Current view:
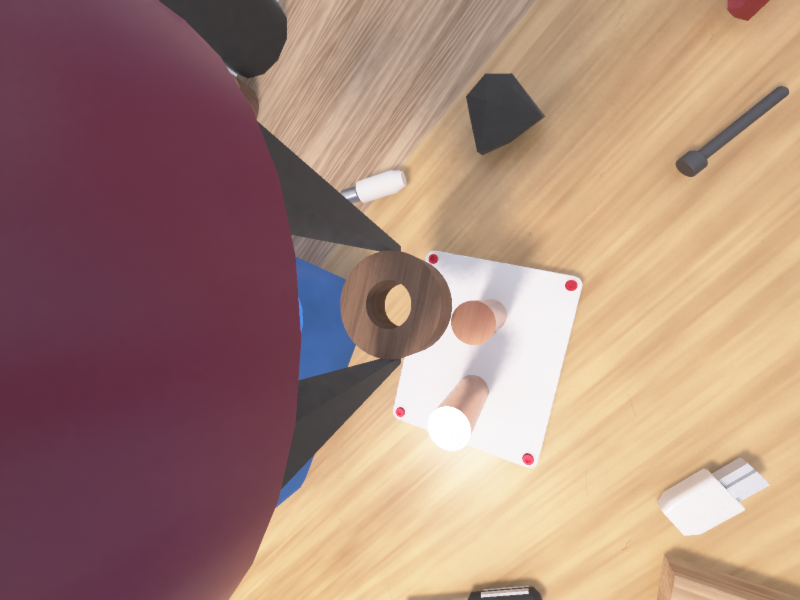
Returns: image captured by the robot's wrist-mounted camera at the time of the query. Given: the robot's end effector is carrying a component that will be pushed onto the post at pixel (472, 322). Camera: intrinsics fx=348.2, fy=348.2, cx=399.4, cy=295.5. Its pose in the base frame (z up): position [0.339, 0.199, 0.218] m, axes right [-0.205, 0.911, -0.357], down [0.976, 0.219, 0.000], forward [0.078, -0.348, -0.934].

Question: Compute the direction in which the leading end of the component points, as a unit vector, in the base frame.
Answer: [0.04, 0.01, -1.00]

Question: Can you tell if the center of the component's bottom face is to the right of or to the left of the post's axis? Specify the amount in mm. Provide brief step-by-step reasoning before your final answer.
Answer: Leading end at (404, 305), post at (472, 322)
Gap along the axis ≈ 2.2 mm
Pushed straight on, it lands at (406, 305)
Its miss has a component of 66.4 px to the left
Scale that way ≈ 2.25 px/mm
Offset = 66.4 / 2.25 = 29.5 mm
Answer: left, 29.5 mm

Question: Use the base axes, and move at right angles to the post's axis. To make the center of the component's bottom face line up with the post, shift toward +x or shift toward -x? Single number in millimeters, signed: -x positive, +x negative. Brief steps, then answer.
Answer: Move to the right ≈ 29.5 mm, along [-0.22, 0.98, 0.00]
Move toward the bottom of the picture ≈ 7.1 mm, along [0.98, 0.22, 0.00]
x: 29.5 × -0.22 + 7.1 × 0.98 = 0.5 mm
Answer: -0.5

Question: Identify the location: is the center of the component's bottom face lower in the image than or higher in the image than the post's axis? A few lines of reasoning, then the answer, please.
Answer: Leading end at (404, 305), post at (472, 322)
Gap along the axis ≈ 2.2 mm
Pushed straight on, it lands at (406, 305)
Its miss has a component of 16.4 px toward the top of the picture
Scale that way ≈ 2.31 px/mm
Offset = 16.4 / 2.31 = 7.1 mm
Answer: higher

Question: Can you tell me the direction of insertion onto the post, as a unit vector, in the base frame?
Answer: [0.00, 0.00, -1.00]

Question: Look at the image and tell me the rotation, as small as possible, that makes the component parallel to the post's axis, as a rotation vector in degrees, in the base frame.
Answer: [0, 2, 0]

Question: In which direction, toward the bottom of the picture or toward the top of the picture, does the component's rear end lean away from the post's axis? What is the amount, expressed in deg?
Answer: up, 2 degrees
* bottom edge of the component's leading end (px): (404, 353)
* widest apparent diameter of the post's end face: 46 px
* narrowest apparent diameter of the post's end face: 44 px
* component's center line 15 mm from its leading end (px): (391, 304)
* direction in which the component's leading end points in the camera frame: [0.36, 0.04, 0.93]
